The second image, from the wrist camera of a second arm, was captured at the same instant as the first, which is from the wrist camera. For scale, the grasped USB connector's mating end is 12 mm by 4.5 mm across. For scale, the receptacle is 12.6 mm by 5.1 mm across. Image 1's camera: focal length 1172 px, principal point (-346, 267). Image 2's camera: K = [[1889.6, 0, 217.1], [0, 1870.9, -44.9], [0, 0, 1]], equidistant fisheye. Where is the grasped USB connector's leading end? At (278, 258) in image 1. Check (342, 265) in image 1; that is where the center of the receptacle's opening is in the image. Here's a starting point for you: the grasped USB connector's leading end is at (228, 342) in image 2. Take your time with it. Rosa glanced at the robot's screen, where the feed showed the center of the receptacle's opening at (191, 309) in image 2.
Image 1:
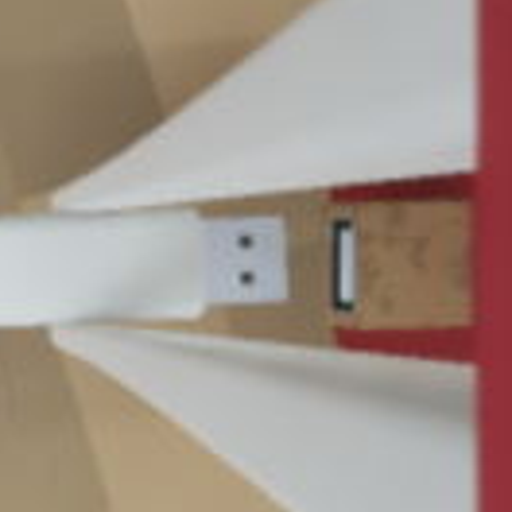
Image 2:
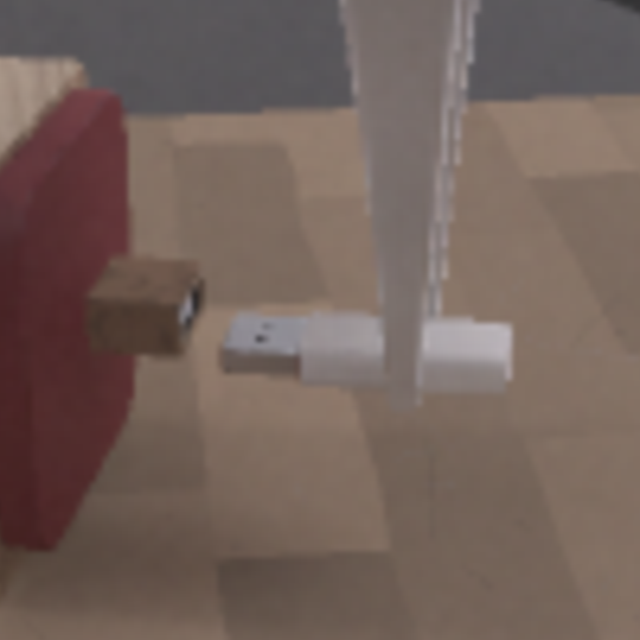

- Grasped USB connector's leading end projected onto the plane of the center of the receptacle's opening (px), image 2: (190, 339)
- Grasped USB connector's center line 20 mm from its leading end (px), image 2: (355, 351)
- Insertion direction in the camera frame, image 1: [1.00, -0.03, 0.00]
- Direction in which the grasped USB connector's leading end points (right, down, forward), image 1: [1.00, -0.05, -0.01]
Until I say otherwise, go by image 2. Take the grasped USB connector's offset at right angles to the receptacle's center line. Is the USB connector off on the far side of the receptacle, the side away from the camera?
Yes
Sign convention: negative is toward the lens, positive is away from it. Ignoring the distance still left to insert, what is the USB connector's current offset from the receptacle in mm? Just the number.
1.2
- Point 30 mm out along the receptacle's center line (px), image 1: (124, 271)
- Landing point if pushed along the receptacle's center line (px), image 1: (322, 257)
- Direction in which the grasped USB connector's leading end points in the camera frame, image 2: [-0.98, -0.04, 0.20]
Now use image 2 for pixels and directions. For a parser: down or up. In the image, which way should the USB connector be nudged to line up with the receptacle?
up
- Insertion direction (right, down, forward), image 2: [-0.98, -0.04, 0.22]
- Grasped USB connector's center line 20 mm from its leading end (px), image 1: (138, 264)
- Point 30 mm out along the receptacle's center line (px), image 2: (380, 323)
